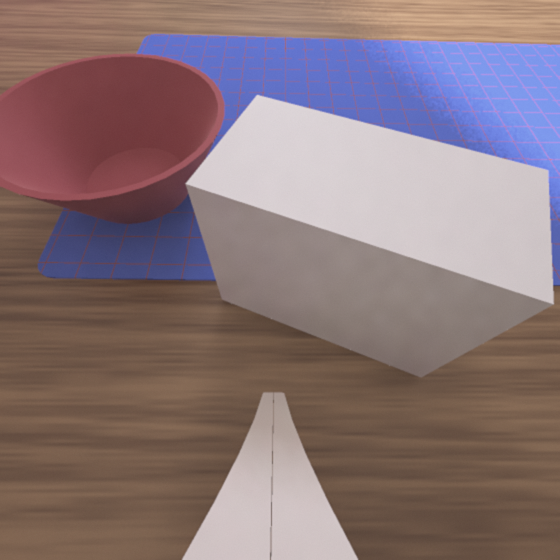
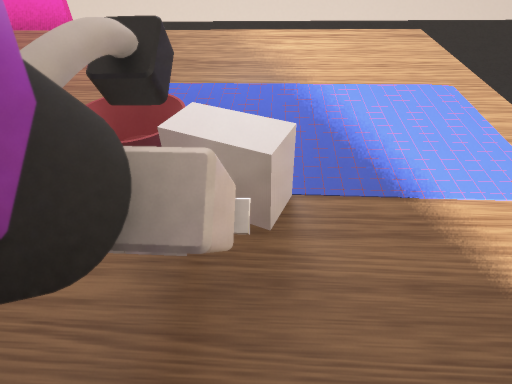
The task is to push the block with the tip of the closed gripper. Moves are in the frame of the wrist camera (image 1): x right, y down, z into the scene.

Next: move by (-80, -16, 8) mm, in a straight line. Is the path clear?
Yes.
